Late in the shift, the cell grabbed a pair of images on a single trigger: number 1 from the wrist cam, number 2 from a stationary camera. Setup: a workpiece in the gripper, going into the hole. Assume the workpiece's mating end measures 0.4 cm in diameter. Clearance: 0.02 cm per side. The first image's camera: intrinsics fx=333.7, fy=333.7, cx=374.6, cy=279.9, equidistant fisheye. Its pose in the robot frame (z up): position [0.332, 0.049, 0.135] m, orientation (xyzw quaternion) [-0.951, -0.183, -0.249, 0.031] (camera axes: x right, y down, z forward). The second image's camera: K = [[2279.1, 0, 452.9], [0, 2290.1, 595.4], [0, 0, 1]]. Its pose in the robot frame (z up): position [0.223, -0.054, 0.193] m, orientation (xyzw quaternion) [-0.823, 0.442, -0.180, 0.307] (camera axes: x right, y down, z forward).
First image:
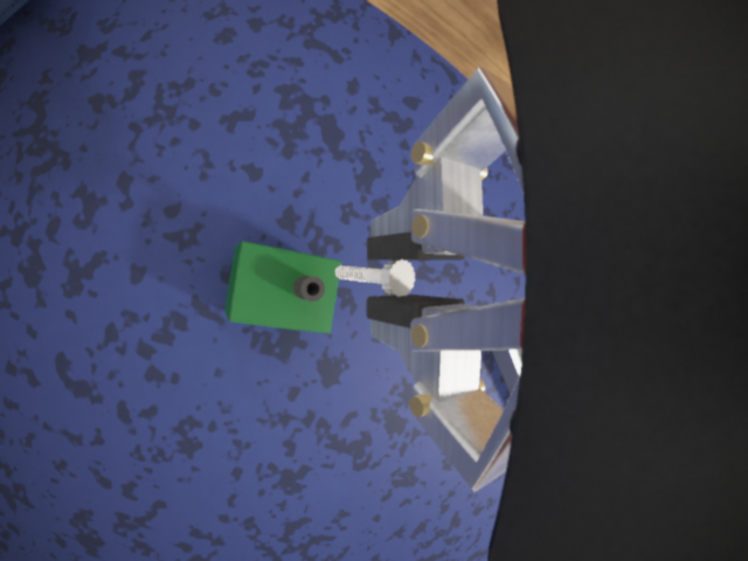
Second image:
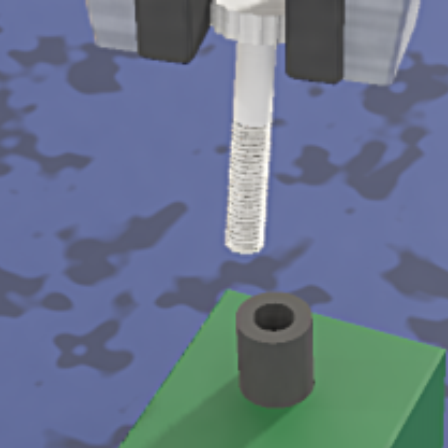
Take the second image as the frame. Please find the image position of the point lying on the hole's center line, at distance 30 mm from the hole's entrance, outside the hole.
(263, 74)
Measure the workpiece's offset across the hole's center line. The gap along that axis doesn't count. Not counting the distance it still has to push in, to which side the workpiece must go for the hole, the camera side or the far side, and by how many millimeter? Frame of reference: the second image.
To the camera side, 9.6 mm.
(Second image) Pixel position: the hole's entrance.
(273, 317)
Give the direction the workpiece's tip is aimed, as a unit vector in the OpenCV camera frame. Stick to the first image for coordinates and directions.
[-0.65, -0.08, 0.75]
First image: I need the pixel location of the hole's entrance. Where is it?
(313, 289)
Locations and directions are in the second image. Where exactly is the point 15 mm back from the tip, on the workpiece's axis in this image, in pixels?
(252, 114)
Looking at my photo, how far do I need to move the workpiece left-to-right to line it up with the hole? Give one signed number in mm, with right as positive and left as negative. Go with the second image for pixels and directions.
+2.7 mm
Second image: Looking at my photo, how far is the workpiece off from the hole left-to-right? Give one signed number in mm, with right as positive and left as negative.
-2.7 mm
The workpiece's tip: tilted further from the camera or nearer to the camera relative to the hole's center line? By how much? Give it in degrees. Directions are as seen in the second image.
10.7° nearer
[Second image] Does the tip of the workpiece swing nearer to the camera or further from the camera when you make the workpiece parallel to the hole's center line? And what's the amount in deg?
10.7° further
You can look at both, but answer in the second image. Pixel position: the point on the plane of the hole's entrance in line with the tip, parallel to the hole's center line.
(244, 258)
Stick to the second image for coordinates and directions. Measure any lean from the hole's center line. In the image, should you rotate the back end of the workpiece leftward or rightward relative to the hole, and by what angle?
Leftward, 5.9°
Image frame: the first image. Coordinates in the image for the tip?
(340, 272)
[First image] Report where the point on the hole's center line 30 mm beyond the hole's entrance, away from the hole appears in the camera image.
(354, 296)
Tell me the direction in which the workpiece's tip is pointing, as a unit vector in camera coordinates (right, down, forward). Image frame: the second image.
[-0.11, 0.79, 0.60]
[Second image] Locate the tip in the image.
(244, 245)
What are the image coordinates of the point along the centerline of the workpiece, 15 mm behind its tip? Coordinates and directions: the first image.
(370, 275)
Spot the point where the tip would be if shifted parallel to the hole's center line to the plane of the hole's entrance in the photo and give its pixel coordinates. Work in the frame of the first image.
(338, 272)
